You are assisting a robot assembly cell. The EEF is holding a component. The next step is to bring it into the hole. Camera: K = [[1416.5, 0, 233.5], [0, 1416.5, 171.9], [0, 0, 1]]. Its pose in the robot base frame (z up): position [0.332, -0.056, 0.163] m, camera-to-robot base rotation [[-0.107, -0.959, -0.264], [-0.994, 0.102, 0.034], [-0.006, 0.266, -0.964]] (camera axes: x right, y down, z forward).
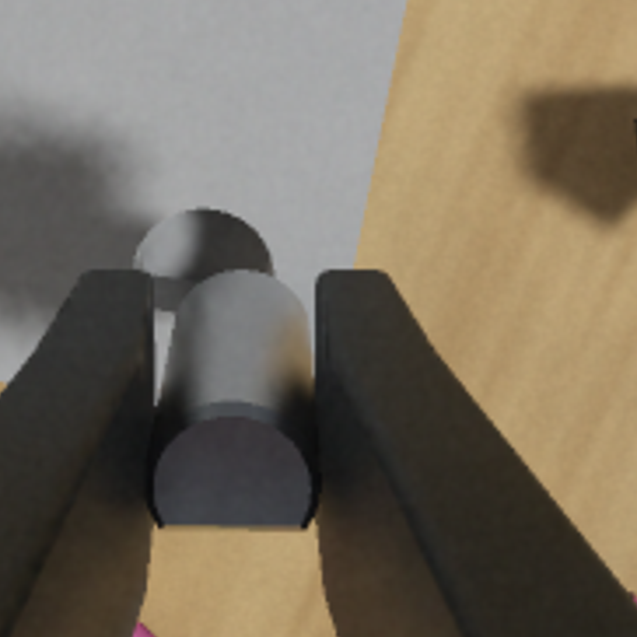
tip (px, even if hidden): (241, 333)
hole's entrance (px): (203, 276)
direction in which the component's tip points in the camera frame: [0.03, -0.24, 0.97]
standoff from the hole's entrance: 0.0109 m
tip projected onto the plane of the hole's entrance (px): (241, 296)
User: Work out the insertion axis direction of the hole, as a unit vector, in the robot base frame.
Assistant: [0.00, 0.00, -1.00]
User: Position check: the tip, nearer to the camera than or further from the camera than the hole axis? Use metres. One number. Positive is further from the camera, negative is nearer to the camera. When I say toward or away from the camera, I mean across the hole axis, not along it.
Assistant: 0.0022
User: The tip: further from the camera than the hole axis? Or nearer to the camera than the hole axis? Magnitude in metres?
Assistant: 0.0022 m further
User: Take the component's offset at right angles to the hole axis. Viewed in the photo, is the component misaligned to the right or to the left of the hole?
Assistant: Right
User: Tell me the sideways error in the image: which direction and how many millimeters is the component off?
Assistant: Right, 4.4 mm
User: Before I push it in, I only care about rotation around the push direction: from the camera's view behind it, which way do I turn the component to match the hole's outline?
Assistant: Clockwise
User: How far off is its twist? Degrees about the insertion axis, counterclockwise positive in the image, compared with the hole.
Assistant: +9.5
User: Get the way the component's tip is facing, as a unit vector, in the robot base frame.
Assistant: [-0.03, -0.02, -1.00]
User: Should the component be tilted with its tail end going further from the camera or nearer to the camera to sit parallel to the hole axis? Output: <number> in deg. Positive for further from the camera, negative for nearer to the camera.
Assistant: 1.7
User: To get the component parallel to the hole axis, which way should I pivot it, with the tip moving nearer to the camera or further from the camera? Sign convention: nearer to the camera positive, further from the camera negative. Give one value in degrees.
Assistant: 1.7
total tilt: 2.1°
